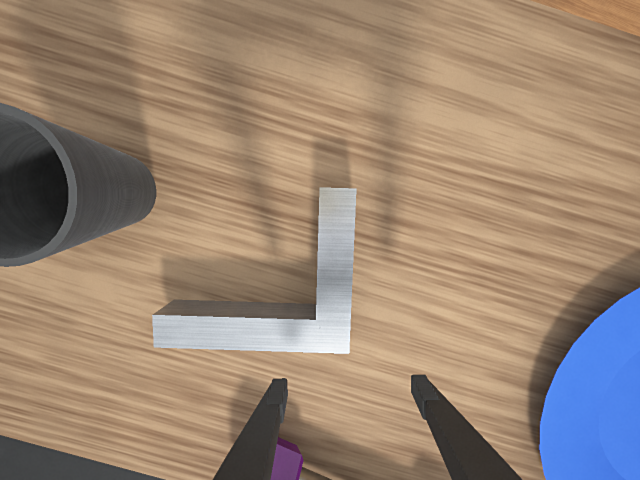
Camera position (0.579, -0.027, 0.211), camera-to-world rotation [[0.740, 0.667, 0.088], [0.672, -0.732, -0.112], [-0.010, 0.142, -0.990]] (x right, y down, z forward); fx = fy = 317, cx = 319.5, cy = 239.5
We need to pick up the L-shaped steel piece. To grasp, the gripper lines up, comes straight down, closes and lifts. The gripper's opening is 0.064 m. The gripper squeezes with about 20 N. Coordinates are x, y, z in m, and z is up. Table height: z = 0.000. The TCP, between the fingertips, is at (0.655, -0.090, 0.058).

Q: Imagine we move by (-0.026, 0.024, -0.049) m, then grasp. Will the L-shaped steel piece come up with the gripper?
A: Yes

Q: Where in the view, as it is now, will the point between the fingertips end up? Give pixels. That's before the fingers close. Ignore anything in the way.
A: (339, 291)

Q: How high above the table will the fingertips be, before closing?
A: 0.010 m

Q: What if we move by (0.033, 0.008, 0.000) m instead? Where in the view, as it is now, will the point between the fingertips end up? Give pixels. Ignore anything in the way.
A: (406, 414)

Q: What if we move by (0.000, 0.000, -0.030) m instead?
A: (345, 356)
